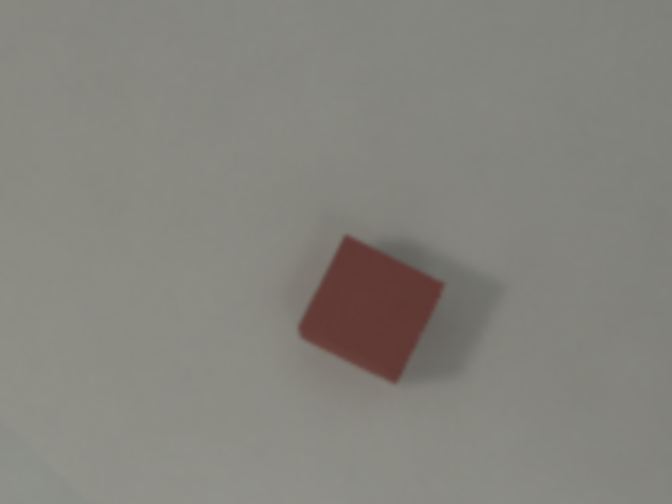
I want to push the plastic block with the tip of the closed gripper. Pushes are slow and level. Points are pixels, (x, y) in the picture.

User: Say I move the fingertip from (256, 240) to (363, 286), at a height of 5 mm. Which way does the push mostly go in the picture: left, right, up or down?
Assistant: right

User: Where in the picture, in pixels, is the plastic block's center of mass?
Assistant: (370, 311)

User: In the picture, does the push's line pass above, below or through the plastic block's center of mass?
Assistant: Above it

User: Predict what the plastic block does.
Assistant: It slides, and turns clockwise by about 35° (seen from above).
